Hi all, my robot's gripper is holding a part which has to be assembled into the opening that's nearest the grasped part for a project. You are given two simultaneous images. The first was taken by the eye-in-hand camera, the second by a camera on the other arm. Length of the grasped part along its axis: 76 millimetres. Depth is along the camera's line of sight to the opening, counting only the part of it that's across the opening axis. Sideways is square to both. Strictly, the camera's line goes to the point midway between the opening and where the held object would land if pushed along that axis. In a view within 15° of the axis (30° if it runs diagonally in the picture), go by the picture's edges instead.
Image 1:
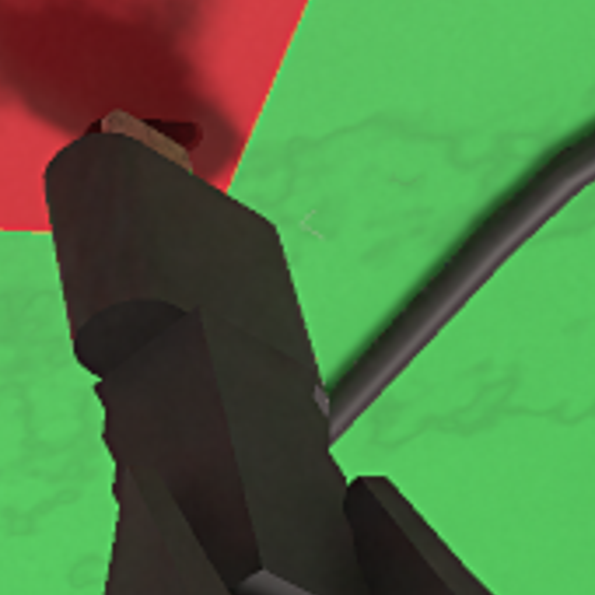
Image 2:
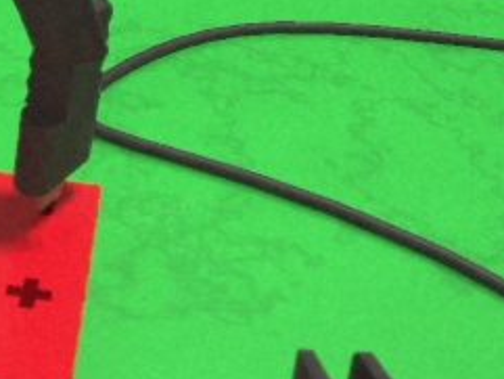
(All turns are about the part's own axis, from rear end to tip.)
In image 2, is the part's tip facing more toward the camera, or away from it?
away
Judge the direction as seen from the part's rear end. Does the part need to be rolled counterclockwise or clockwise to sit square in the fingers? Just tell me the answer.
counterclockwise
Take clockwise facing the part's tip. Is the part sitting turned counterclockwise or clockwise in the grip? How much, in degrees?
32 degrees counterclockwise
